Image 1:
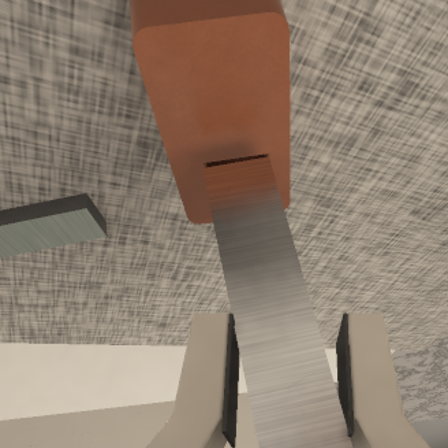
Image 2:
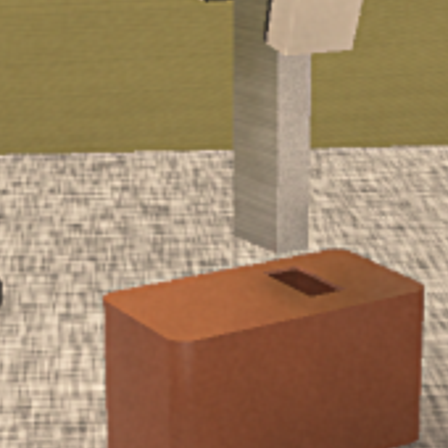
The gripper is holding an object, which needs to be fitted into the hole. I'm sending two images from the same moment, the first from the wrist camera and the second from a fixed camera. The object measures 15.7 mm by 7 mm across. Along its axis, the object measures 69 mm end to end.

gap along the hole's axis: 9.4 mm
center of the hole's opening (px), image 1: (238, 170)
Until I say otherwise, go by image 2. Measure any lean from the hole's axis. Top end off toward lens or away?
away
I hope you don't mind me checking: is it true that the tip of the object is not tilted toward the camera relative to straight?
No
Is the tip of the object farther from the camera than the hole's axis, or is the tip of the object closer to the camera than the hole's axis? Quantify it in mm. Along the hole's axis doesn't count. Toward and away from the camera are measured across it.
5.1 mm closer
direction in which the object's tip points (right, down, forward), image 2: [-0.02, 0.97, 0.25]
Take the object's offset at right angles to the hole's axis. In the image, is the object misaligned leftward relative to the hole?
Yes
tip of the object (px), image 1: (237, 173)
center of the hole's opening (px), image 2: (303, 280)
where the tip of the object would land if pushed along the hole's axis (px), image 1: (232, 145)
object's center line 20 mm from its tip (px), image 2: (270, 138)
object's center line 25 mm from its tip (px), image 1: (258, 260)
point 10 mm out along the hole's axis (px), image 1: (244, 199)
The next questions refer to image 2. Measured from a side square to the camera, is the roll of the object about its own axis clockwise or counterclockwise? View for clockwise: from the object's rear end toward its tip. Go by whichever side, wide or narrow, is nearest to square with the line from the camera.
counterclockwise
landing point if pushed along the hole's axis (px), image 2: (269, 289)
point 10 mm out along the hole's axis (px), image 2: (304, 231)
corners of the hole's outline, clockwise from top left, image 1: (205, 164), (267, 155), (269, 176), (210, 185)
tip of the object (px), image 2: (269, 242)
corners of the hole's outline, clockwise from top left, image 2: (265, 272), (296, 266), (342, 289), (311, 295)
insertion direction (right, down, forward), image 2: [-0.02, 0.95, 0.30]
